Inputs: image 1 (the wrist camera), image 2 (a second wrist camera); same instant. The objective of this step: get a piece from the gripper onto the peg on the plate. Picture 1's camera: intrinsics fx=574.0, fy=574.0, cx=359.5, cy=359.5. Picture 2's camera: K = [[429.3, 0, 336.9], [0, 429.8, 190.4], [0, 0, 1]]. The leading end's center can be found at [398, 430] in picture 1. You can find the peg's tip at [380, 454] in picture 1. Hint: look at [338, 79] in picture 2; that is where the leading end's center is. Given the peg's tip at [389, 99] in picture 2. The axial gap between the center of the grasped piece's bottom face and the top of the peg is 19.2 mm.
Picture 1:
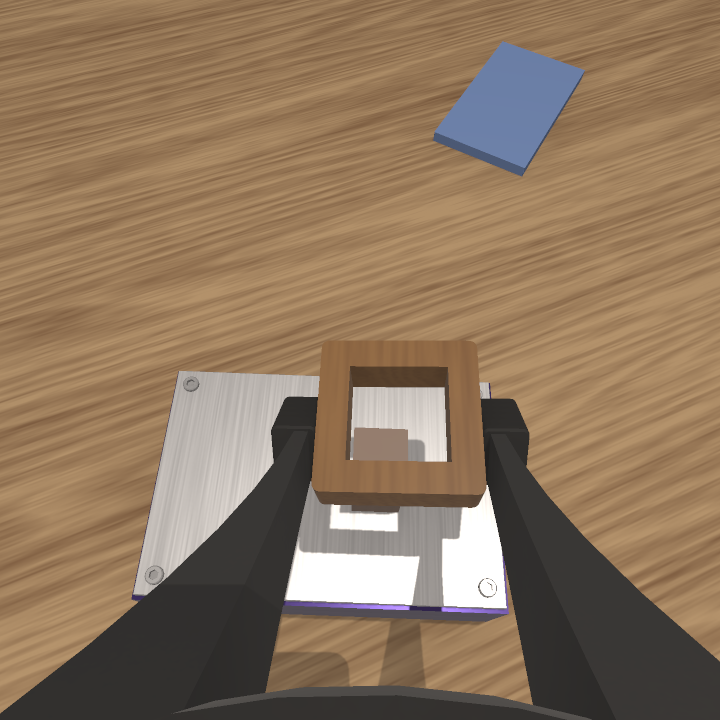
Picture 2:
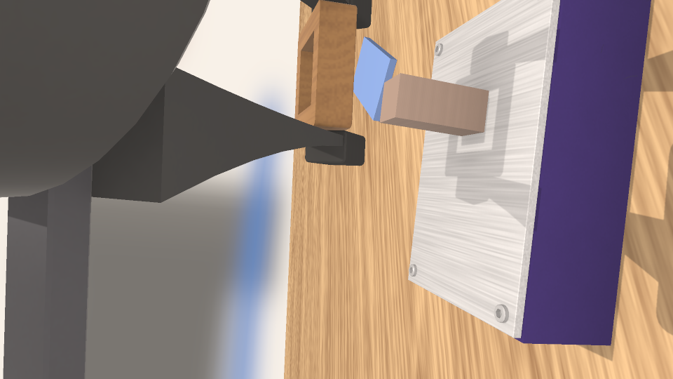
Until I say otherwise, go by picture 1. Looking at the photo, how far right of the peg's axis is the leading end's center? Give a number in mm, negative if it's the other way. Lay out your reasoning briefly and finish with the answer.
Leading end at [398, 430], peg at [380, 454]
Gap along the axis ≈ 19.2 mm
Pushed straight on, it lands at [393, 456]
Its miss has a component of 12.5 px right
Scale that way ≈ 3.7 px/mm
Offset = 12.5 / 3.7 = 3.4 mm
Answer: 3.4
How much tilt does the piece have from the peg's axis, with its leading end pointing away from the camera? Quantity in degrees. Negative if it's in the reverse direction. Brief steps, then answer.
Leading end at [398, 430]
10 mm back along its center line: [398, 414]
If it were straight, that would be at [401, 413]
The difference has a component of 0.7 px towards the camera
At about 4.07 px/mm, that's 0.7 / 4.07 = 0.2 mm
Its rear end leans asin(0.2 / 10) = 1° that way, so its leading end points away from the camera
Answer: 1
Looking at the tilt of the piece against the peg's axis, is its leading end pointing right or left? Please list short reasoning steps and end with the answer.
Leading end at [398, 430]
10 mm back along its center line: [398, 414]
If it were straight, that would be at [401, 413]
The difference has a component of 3.2 px left
At about 4.44 px/mm, that's 3.2 / 4.44 = 0.7 mm
Its rear end leans asin(0.7 / 10) = 4° that way, so its leading end points right
Answer: Right
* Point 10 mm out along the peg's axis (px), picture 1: [382, 441]
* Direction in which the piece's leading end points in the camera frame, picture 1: [0.06, 0.47, 0.88]
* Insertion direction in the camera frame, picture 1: [-0.02, 0.47, 0.88]
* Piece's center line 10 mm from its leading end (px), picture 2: [309, 76]
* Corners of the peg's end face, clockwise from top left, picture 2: [384, 82], [400, 73], [395, 117], [379, 122]
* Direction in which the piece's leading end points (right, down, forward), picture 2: [0.96, 0.04, 0.26]
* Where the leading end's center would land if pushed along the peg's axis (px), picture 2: [391, 89]
